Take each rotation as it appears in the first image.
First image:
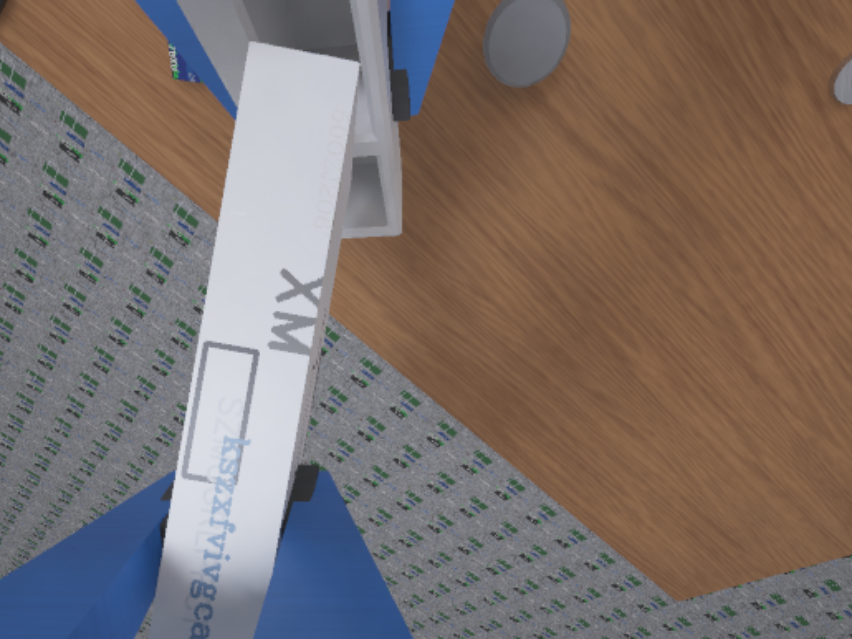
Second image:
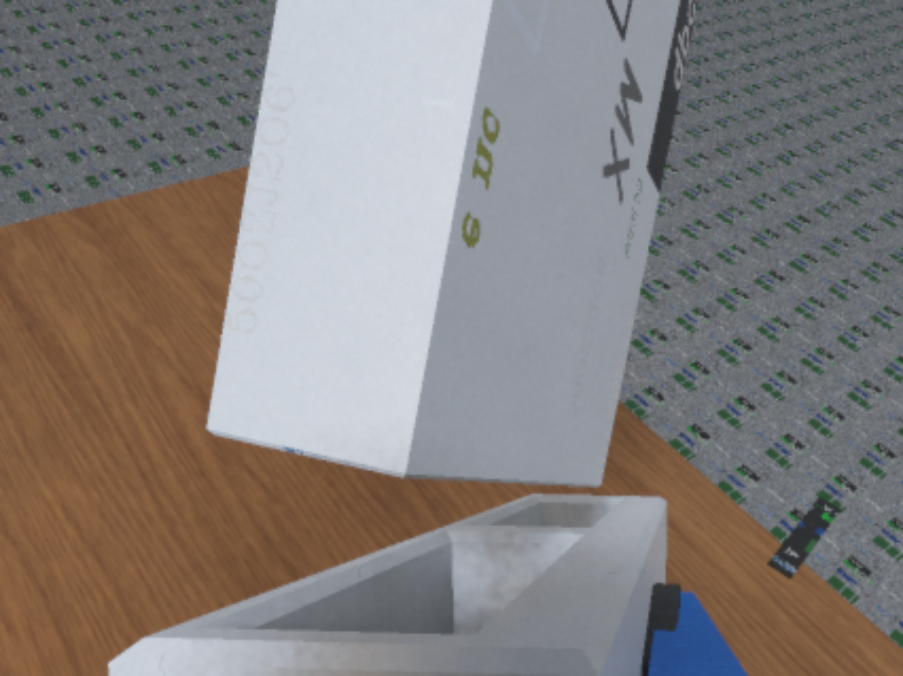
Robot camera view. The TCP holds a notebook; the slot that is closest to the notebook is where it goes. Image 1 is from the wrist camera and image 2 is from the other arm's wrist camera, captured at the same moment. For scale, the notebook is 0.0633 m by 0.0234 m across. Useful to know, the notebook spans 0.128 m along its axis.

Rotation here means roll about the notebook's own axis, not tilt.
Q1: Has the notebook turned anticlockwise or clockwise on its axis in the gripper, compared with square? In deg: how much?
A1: clockwise, 3°
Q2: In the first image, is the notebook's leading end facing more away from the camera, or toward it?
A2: away
